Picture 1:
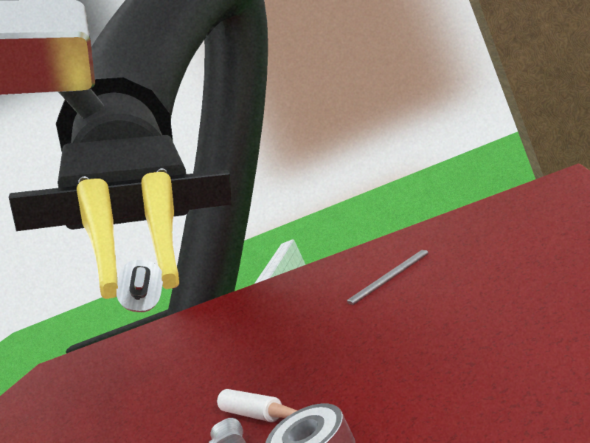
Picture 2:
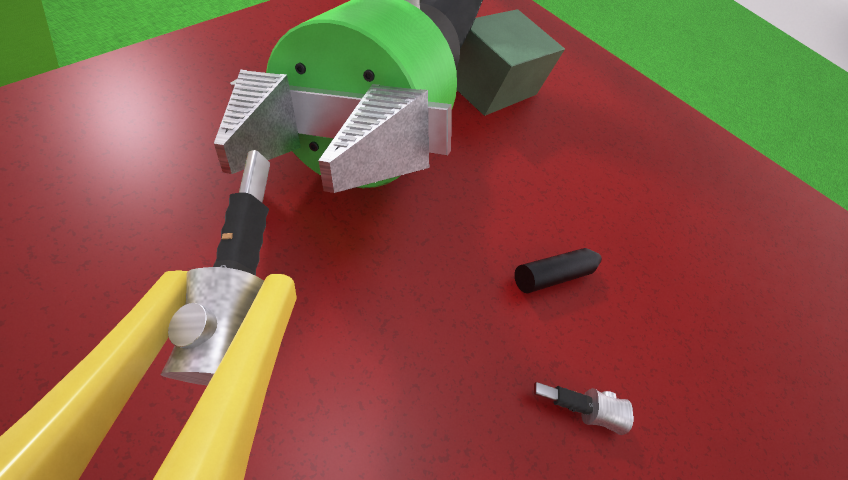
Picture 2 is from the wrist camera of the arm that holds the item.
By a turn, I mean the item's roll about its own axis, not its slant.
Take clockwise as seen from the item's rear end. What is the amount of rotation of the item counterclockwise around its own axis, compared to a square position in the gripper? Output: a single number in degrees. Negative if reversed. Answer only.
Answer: 17.3
